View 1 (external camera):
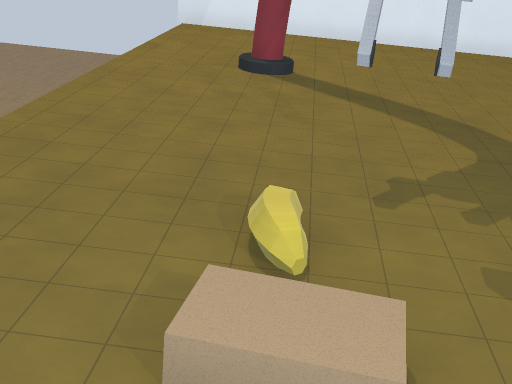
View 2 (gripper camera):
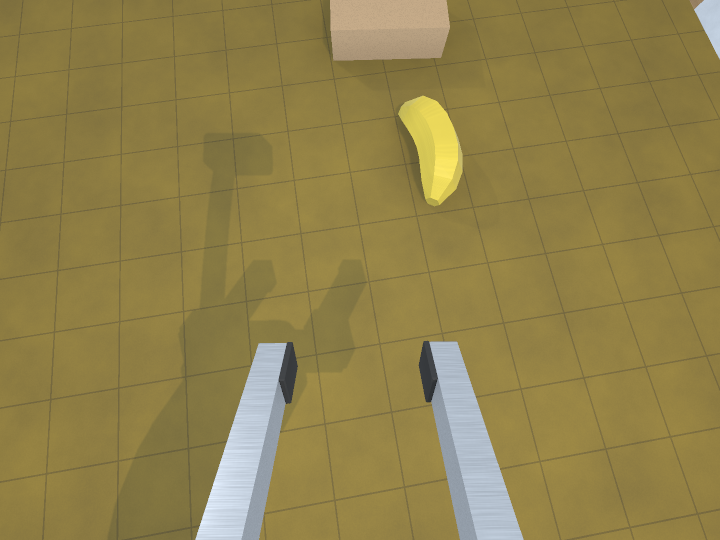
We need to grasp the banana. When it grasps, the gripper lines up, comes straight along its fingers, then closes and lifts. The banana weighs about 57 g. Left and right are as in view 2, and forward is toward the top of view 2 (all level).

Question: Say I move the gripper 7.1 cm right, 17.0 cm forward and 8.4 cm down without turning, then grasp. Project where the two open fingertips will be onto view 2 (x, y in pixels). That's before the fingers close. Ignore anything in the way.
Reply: (413, 131) and (477, 131)

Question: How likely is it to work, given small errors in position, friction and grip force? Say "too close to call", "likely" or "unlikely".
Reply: too close to call

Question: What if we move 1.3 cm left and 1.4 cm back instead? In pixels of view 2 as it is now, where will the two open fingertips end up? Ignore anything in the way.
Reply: (261, 389) and (390, 388)

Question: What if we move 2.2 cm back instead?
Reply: (292, 412) and (423, 411)

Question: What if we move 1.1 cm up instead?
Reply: (289, 355) and (426, 354)

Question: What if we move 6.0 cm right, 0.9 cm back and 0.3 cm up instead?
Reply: (442, 378) and (571, 377)

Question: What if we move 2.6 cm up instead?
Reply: (279, 358) and (436, 357)

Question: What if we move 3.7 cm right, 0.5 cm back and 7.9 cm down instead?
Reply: (374, 354) and (451, 353)

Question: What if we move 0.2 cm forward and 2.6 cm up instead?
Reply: (279, 351) and (436, 350)

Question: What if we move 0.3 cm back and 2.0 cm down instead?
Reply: (304, 358) and (412, 357)
